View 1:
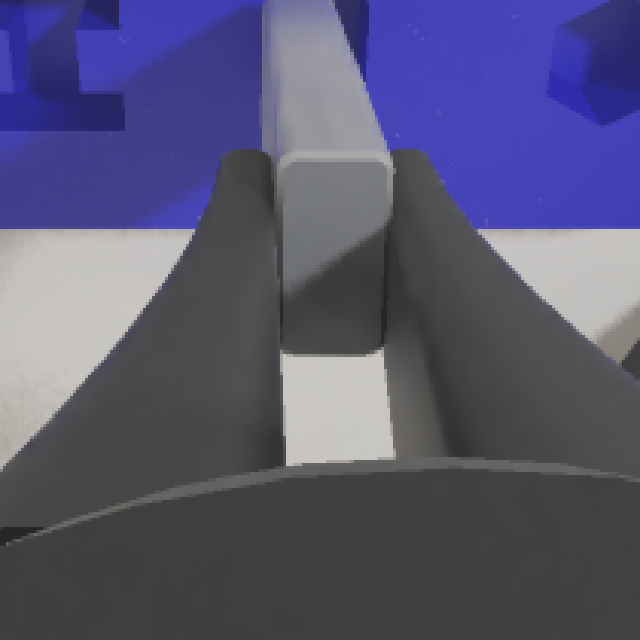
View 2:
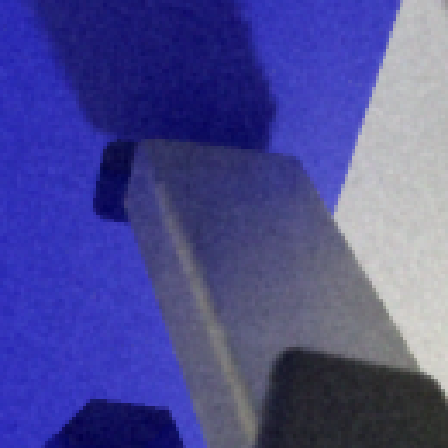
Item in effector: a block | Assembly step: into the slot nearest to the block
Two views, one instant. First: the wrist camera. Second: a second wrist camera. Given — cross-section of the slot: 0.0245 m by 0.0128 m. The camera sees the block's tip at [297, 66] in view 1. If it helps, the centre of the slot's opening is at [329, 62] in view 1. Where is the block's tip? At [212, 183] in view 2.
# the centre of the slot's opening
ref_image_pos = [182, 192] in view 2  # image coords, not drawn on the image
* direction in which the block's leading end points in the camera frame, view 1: [-0.01, -0.34, 0.94]
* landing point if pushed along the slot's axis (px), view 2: [208, 159]
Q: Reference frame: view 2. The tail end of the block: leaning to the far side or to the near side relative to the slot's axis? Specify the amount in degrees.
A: far side, 3°
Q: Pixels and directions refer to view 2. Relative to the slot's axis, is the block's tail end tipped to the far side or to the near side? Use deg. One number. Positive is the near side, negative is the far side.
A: -3
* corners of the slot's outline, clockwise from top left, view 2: [106, 136], [274, 167], [253, 244], [89, 217]
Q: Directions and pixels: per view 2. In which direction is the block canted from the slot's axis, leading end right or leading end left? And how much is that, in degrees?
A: left, 8°
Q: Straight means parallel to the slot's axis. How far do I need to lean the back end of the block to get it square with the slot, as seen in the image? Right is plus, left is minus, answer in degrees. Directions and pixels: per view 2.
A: -8°
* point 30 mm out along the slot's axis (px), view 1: [342, 144]
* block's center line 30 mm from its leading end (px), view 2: [268, 304]
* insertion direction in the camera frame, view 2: [-0.10, -0.58, 0.81]
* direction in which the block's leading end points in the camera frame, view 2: [-0.24, -0.60, 0.76]
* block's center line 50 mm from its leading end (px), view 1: [318, 177]
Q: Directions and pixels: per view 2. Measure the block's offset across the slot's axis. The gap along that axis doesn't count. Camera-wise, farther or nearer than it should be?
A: Nearer
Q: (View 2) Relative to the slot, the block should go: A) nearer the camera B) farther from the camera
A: B
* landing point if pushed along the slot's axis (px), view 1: [295, 48]
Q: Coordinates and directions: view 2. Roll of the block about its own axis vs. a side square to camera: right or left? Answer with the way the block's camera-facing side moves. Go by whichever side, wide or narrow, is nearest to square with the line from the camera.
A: right
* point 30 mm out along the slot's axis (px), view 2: [197, 303]
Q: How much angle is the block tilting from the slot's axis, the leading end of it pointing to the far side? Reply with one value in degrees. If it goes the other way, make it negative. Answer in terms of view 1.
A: 8
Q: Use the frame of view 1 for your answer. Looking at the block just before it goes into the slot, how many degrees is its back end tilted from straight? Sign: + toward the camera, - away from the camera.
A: +8°
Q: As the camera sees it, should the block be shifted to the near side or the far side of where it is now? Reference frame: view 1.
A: the far side
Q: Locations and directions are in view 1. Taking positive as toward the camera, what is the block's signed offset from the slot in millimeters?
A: +3.3 mm
